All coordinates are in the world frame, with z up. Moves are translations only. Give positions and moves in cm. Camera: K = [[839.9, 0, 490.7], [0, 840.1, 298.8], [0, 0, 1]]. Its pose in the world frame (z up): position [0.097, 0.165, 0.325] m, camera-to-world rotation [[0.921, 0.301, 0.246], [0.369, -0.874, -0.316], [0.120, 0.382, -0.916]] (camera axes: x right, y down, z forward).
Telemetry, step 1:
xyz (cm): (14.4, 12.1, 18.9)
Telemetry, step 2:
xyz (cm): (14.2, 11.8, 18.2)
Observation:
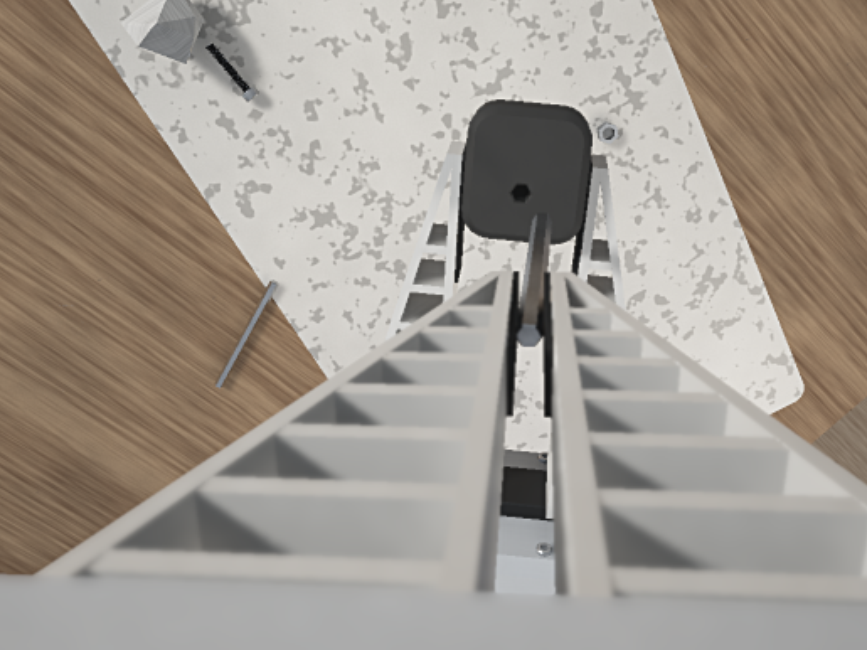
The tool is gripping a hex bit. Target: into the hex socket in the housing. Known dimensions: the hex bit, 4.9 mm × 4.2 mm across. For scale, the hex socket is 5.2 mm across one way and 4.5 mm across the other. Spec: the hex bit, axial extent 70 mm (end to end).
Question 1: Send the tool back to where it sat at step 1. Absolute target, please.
(14.4, 12.1, 18.9)

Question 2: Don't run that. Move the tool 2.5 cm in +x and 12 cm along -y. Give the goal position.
(16.7, -0.2, 18.2)

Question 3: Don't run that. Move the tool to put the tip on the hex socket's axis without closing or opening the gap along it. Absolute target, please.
(13.5, 12.1, 18.1)
